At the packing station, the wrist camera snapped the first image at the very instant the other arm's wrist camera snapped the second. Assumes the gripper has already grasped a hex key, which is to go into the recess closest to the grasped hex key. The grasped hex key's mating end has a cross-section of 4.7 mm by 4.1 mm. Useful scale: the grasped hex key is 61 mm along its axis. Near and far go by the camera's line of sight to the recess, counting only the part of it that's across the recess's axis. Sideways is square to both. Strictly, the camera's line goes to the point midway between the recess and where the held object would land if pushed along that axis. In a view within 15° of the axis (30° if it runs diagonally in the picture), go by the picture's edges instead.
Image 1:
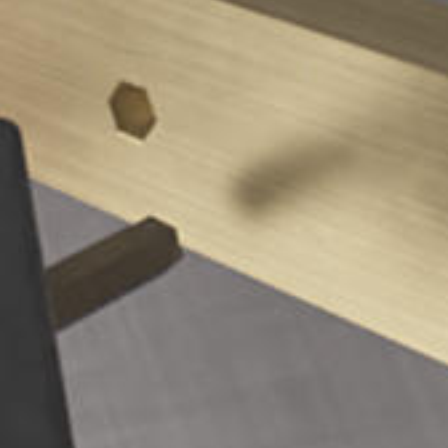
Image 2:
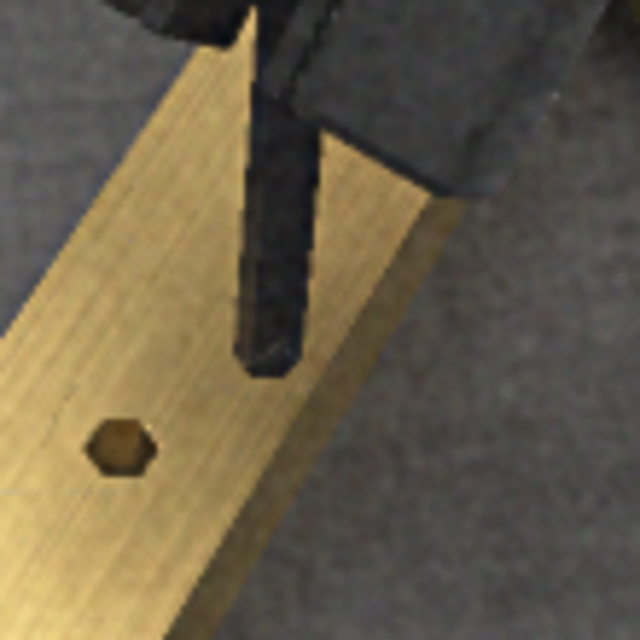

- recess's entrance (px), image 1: (131, 111)
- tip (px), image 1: (159, 243)
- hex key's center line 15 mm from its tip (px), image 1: (52, 299)
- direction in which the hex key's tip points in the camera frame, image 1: [0.64, -0.15, 0.75]
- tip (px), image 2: (267, 359)
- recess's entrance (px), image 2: (121, 447)
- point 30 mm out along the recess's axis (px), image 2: (126, 169)
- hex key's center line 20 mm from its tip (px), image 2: (286, 131)
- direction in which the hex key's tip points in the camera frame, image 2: [-0.01, 0.60, 0.80]
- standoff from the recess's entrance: 5.3 mm
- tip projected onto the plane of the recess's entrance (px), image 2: (263, 403)
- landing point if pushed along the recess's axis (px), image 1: (202, 224)

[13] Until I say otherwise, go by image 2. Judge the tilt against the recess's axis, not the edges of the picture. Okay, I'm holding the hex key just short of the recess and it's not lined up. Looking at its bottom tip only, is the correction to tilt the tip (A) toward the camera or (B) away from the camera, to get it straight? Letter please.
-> B

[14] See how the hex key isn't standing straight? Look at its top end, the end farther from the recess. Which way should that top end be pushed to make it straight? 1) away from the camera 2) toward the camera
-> 2

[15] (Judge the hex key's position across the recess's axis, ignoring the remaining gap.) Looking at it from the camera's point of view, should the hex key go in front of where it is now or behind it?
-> front

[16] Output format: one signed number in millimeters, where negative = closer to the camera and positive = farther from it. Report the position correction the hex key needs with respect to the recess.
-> -4.3

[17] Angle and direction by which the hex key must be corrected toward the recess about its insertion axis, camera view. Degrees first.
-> 7° counterclockwise

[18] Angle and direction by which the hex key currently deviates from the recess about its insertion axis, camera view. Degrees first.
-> 7° clockwise
